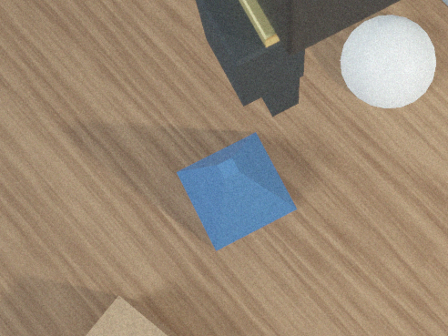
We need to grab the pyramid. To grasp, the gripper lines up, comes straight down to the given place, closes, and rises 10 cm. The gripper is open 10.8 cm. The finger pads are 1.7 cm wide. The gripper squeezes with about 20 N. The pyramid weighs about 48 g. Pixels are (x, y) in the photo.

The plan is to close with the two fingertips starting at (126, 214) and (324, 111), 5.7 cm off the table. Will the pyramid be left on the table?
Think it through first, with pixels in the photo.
Way in: clear.
Between the pads: nothing. They close 0.4 cm short of it.
Answer: Yes
